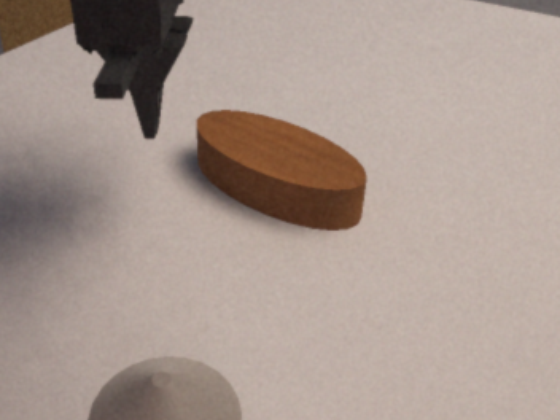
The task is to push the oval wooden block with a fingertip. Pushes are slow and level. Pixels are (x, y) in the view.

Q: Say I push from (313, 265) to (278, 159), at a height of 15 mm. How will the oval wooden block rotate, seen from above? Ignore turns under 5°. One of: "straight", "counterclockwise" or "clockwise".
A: counterclockwise
